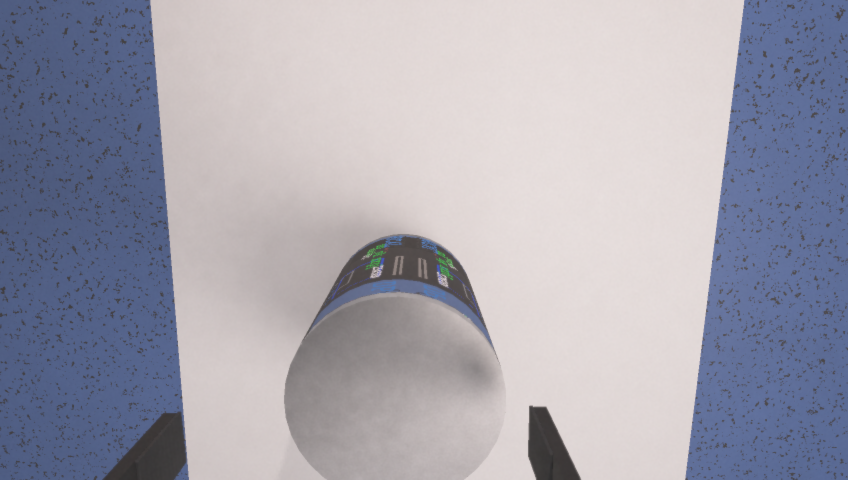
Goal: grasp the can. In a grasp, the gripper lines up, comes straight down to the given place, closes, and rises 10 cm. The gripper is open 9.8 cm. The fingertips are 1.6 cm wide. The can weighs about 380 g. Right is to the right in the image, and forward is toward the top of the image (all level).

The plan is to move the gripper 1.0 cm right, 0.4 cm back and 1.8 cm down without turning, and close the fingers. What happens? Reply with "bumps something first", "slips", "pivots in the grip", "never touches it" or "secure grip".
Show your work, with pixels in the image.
Open fingertips: (241, 416) and (548, 411)
Their height above the table: 11.7 cm
Way in: clear.
Between the pads: nothing. They close 0.7 cm short of it.
Answer: never touches it
